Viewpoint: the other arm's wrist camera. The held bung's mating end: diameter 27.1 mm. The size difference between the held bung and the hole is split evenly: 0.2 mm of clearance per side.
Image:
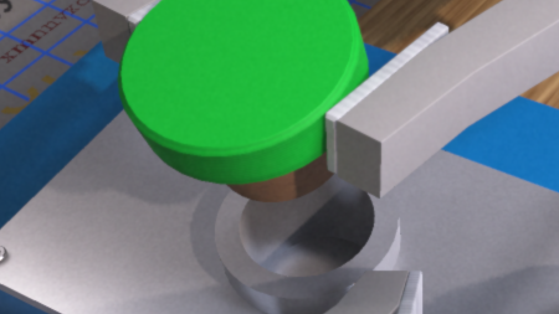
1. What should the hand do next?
Swing the held bung's back end 7° right and 7° away from the camera, pivoting on its bottom. Shift the held bung 1.5 mm right and 0.7 mm away from the camera. Then push it straight in.
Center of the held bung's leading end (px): [282, 143]
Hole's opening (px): [307, 219]
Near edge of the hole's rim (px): [319, 274]
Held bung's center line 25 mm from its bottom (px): [240, 55]
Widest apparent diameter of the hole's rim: 136 px
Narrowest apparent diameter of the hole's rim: 106 px
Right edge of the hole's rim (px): [373, 204]
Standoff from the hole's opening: 25.0 mm
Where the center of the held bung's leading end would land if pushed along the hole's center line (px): [300, 224]
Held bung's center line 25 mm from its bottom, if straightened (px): [257, 38]
